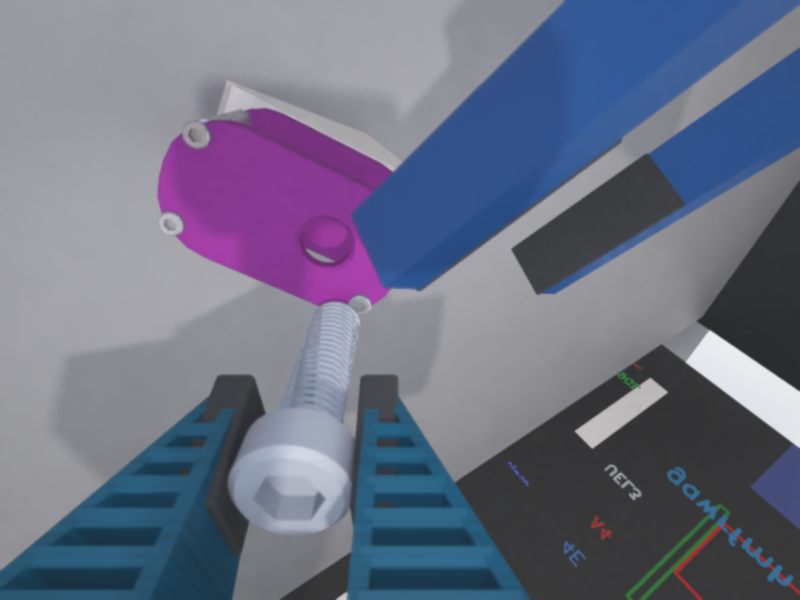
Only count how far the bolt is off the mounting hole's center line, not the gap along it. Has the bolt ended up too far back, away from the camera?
Yes
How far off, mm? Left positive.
-8 mm
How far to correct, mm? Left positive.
8 mm
